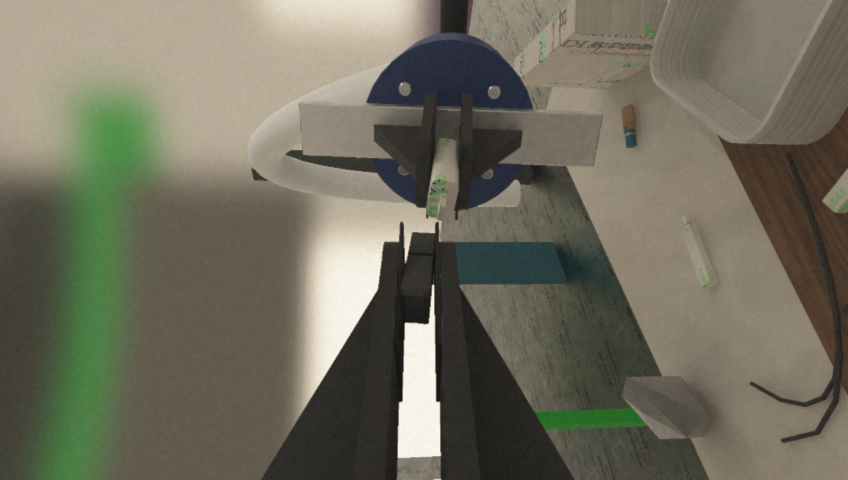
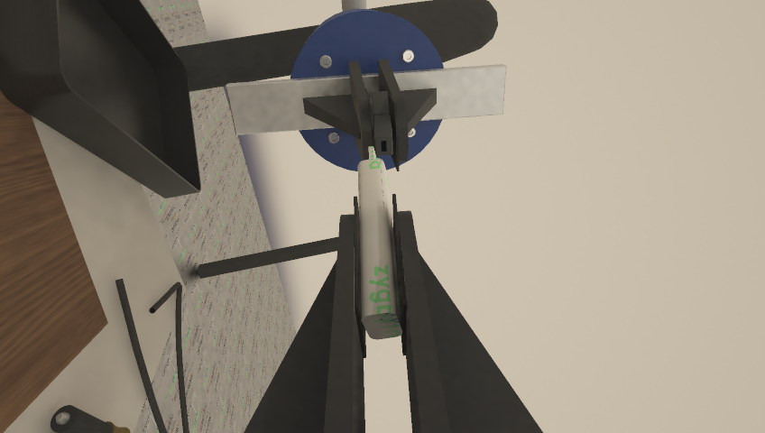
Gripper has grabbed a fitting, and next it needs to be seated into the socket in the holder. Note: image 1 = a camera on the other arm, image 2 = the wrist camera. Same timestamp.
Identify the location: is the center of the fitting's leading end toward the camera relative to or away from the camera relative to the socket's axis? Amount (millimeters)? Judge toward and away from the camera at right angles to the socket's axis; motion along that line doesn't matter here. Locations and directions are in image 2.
toward, 5 mm
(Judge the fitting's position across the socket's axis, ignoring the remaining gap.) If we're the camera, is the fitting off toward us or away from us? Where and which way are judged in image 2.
toward us
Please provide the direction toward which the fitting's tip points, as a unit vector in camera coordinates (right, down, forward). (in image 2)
[-0.05, -0.74, 0.67]
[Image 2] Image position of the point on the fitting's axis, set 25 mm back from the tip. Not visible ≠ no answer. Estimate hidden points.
(376, 219)
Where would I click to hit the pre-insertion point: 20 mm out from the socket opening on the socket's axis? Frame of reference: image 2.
(387, 194)
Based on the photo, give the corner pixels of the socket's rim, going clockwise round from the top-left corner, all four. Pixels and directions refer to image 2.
(381, 141), (386, 140), (386, 151), (381, 151)
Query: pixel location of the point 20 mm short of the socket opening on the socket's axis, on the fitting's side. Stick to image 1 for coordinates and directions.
(428, 212)
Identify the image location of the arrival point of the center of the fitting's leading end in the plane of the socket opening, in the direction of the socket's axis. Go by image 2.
(371, 133)
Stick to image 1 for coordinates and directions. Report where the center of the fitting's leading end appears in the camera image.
(441, 213)
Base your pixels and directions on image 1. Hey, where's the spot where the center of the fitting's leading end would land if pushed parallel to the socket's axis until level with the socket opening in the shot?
(439, 227)
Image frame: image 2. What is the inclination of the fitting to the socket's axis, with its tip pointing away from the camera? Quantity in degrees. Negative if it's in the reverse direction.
-1
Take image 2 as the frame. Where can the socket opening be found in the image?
(383, 146)
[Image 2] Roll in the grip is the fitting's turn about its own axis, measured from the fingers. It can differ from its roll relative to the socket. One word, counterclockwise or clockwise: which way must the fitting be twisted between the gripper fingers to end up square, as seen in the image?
clockwise
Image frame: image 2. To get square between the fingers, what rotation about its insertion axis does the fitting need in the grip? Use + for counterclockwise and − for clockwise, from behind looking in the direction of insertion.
-9°
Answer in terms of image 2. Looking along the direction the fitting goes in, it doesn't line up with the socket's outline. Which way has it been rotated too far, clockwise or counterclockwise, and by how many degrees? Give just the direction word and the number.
counterclockwise 9
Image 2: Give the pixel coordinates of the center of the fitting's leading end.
(372, 151)
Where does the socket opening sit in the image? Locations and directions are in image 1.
(423, 247)
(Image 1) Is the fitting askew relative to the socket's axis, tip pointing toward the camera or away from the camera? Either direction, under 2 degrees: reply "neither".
neither
